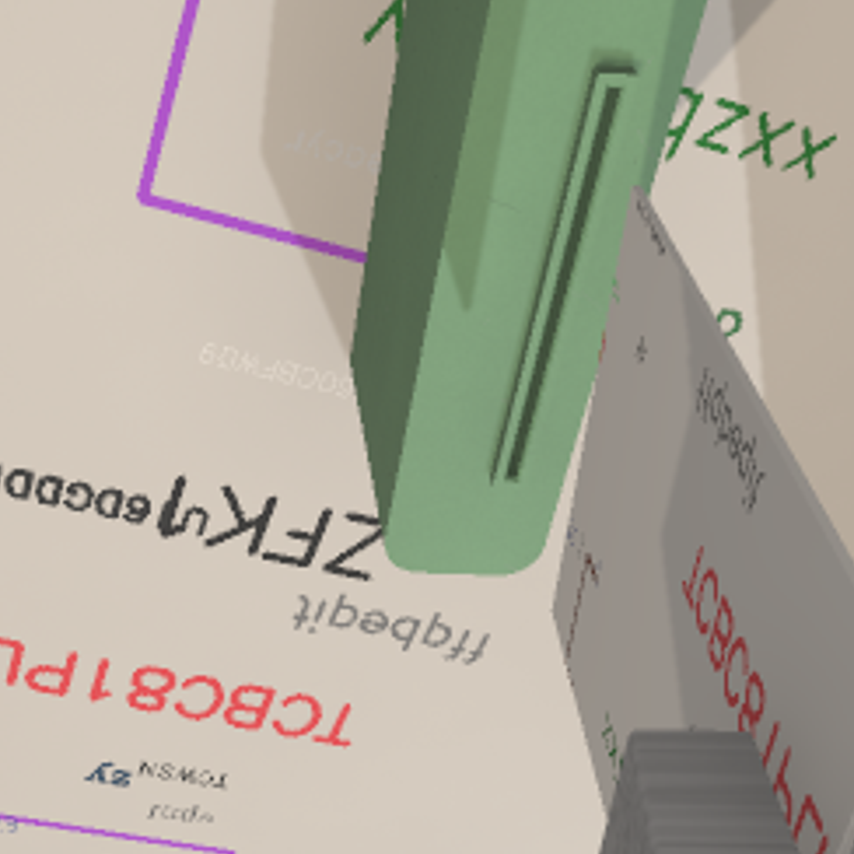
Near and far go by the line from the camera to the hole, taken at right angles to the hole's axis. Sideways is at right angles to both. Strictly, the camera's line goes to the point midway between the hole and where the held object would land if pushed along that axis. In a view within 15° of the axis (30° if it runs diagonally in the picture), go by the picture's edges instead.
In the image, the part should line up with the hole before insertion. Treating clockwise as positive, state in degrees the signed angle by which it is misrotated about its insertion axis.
-4°
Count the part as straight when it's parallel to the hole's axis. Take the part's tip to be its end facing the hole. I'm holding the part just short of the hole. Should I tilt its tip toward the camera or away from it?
Toward the camera.
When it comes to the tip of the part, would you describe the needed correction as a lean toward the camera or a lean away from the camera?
Toward
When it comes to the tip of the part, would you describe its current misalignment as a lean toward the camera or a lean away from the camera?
Away
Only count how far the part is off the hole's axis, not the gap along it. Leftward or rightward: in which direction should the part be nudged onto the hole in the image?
Rightward
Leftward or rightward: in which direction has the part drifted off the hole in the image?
Leftward
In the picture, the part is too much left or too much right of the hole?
Too much left
